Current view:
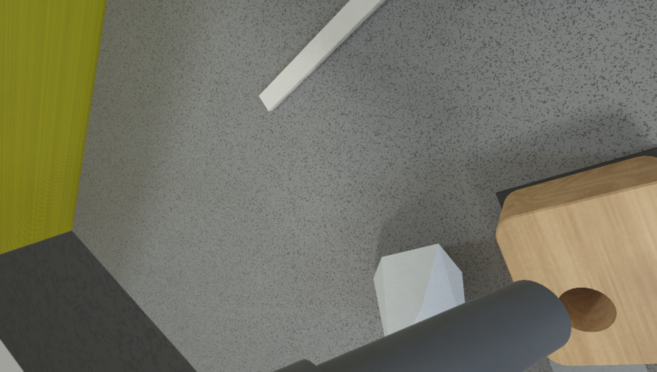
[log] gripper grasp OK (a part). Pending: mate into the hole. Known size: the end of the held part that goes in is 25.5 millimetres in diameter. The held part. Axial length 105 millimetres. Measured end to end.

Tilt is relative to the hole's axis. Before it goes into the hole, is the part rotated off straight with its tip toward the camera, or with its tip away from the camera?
It's rotated with its tip away from the camera.
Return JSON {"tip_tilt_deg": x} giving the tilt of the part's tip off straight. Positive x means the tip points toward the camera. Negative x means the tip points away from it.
{"tip_tilt_deg": -9}
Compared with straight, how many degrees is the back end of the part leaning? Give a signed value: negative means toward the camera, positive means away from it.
-9°
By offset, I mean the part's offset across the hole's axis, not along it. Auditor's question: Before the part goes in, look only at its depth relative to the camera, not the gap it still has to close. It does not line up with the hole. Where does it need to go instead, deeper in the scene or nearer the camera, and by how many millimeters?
Deeper in the scene, 39.2 mm
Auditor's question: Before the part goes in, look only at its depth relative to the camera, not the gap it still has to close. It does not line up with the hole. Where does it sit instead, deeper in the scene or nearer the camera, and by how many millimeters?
Nearer the camera, 39.2 mm
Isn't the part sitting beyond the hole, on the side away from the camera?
No
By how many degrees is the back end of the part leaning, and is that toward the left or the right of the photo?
29°, toward the left.
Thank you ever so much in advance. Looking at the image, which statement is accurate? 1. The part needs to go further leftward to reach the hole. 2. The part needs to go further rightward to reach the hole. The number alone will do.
2
